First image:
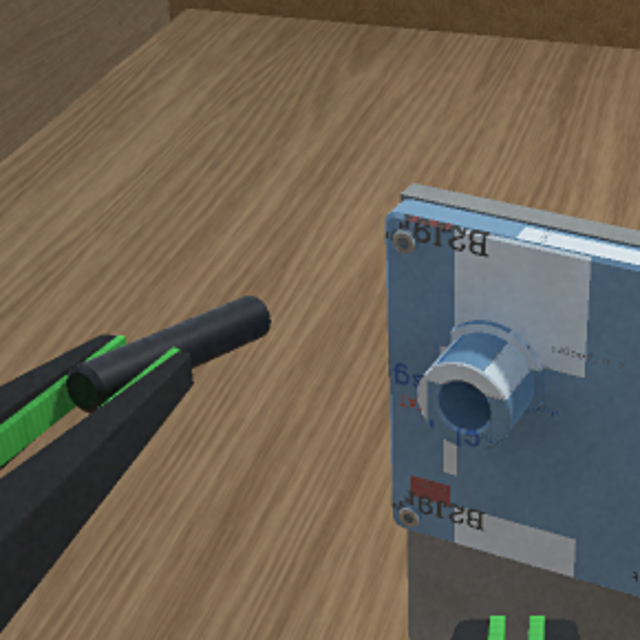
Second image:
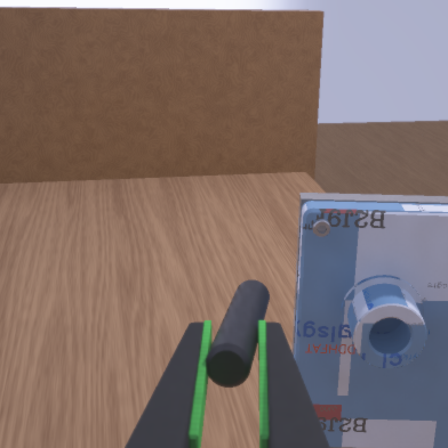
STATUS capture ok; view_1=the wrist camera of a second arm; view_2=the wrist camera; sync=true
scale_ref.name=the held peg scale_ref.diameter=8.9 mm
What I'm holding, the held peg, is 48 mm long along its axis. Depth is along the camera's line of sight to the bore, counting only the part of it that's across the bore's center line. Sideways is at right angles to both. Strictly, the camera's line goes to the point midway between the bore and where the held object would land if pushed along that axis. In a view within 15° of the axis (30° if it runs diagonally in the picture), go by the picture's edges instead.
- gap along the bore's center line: 12.7 mm
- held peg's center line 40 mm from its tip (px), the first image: (113, 377)
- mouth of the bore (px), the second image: (390, 337)
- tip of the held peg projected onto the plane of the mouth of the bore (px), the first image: (289, 287)
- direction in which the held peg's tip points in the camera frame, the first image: [0.46, -0.27, 0.85]
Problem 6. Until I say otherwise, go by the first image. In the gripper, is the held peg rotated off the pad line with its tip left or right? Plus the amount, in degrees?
right, 6 degrees
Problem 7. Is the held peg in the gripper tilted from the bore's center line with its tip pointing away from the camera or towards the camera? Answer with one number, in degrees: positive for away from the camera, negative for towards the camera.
4
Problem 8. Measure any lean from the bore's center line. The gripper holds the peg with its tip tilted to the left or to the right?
The tip is tilted to the right.
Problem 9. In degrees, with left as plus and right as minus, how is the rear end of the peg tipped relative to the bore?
+11°
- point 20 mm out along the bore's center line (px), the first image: (419, 460)
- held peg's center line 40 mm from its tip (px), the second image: (232, 352)
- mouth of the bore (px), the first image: (462, 407)
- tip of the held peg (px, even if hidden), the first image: (256, 315)
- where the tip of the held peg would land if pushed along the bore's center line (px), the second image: (252, 274)
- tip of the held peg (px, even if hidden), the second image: (252, 295)
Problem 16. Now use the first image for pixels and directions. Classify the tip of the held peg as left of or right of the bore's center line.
left
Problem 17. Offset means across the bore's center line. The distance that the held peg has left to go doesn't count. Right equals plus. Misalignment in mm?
-42.6 mm
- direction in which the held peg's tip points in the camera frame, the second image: [0.10, -0.12, 0.99]
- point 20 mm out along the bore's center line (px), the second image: (404, 377)
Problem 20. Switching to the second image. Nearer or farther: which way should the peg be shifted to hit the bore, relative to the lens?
Farther
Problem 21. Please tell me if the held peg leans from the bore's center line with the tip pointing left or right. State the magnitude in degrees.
right, 4 degrees
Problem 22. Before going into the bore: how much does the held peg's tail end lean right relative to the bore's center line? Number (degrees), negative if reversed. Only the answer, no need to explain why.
-4
